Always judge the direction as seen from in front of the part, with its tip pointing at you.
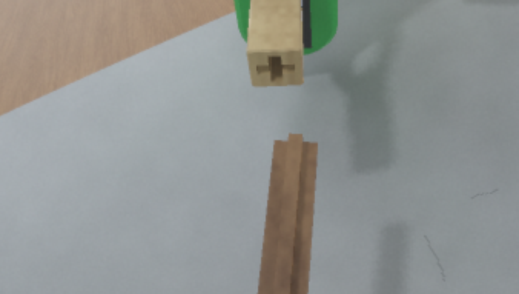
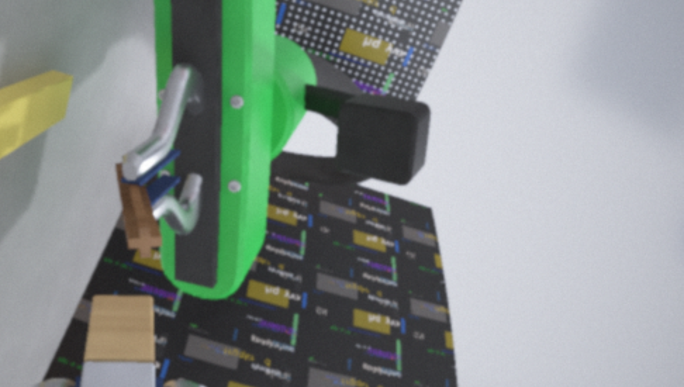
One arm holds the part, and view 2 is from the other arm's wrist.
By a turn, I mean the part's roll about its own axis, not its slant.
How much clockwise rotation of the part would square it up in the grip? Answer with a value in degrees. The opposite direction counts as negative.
-0.3
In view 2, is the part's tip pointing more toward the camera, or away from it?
toward
